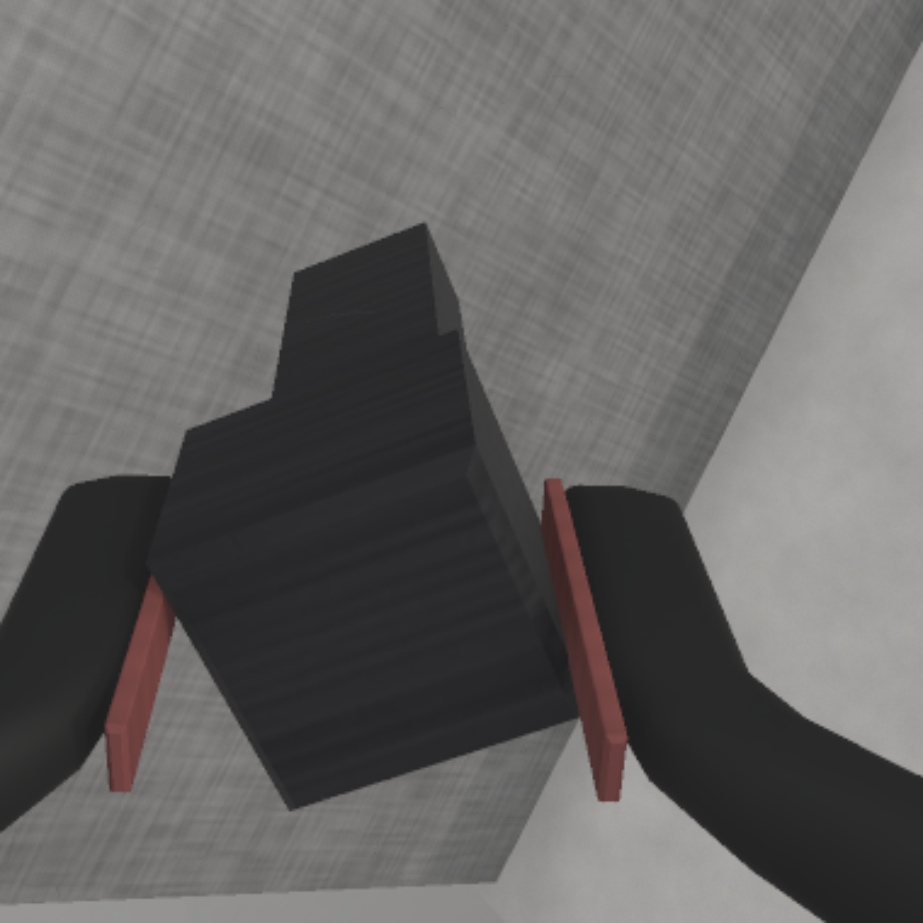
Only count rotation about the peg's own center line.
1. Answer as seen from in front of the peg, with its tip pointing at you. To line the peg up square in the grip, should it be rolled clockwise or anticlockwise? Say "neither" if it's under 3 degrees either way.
Anticlockwise

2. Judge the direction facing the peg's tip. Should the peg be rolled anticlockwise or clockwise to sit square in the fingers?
Anticlockwise

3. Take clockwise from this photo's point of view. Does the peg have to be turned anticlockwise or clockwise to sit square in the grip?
Clockwise
